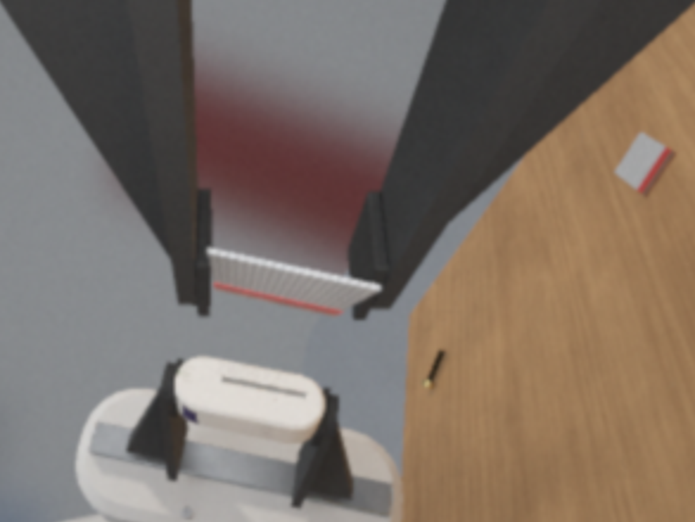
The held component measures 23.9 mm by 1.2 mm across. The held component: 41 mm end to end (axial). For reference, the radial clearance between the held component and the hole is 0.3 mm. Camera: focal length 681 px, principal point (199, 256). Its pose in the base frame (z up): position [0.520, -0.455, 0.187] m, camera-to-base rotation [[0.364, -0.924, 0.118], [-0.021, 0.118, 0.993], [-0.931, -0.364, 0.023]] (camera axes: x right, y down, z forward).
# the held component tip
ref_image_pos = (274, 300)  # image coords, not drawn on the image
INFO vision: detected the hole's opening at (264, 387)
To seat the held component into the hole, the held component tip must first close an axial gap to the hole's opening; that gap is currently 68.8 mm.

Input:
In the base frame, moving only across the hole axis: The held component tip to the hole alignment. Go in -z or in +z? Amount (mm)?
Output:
-z, 0.7 mm
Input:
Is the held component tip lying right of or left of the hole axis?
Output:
Left
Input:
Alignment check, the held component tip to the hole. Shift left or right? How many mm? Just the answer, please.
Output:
Right, 1.5 mm
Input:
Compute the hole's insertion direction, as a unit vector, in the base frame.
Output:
[-0.36, 0.92, -0.18]
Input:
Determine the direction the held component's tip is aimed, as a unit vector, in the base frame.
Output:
[-0.02, 1.00, -0.08]
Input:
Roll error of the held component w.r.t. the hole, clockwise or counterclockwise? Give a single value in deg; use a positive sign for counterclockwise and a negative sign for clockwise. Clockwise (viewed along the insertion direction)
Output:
-1.6
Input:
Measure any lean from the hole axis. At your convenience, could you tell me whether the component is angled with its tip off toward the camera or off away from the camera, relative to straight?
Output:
Away
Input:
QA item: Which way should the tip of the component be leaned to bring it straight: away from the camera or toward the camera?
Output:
The tip should be leaned 20.6° toward the camera.
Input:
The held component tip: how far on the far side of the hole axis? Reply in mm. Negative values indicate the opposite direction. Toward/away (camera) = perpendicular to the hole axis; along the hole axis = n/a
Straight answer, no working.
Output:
-7.1
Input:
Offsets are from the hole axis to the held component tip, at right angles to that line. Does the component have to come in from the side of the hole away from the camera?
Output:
No
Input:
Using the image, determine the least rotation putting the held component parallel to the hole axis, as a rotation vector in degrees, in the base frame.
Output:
[-6, 2, 20]
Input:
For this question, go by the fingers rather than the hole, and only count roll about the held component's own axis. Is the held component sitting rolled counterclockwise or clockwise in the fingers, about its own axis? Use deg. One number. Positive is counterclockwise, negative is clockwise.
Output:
-11.7
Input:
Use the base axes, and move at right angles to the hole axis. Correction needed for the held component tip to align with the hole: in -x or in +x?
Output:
+x
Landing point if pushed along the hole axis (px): (254, 409)
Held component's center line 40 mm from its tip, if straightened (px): (297, 176)
